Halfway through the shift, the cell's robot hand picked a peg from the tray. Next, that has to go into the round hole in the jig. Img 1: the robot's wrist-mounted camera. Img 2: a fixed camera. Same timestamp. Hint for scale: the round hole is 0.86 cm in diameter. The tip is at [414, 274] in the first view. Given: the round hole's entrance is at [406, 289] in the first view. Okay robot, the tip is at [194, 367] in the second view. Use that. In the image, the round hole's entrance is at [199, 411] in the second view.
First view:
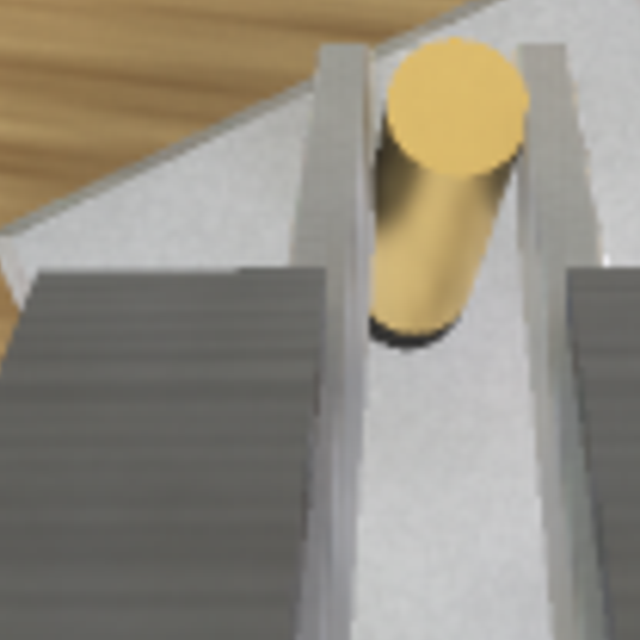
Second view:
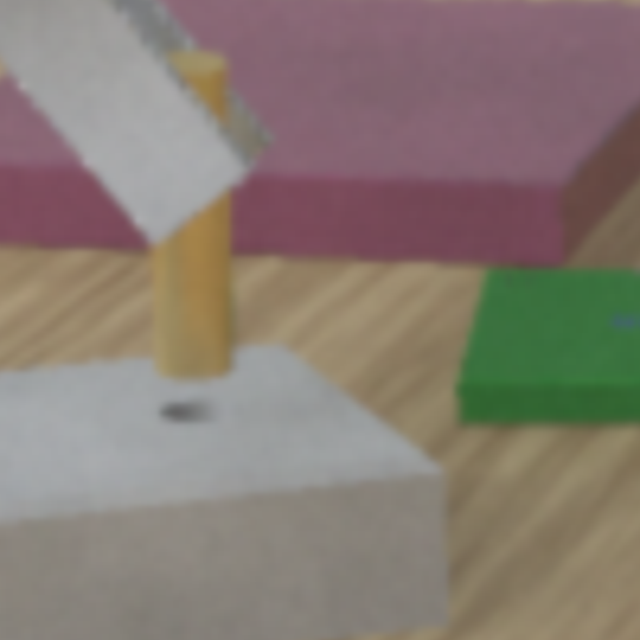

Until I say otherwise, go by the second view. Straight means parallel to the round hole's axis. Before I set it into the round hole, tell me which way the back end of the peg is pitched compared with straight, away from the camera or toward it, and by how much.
Toward the camera by 5°
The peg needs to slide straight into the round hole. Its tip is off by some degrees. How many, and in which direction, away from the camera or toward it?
5 degrees, away from the camera.
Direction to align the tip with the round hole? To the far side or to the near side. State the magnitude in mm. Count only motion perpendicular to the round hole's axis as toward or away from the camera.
0.6 mm to the far side
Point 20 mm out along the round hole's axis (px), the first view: [400, 207]
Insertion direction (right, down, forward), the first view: [0.04, 0.44, 0.90]
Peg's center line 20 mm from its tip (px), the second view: [189, 186]
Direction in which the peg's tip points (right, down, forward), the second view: [-0.03, 0.94, 0.33]
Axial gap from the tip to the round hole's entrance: 5.0 mm
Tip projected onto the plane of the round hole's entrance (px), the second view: [195, 413]
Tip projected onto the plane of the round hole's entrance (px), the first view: [415, 293]
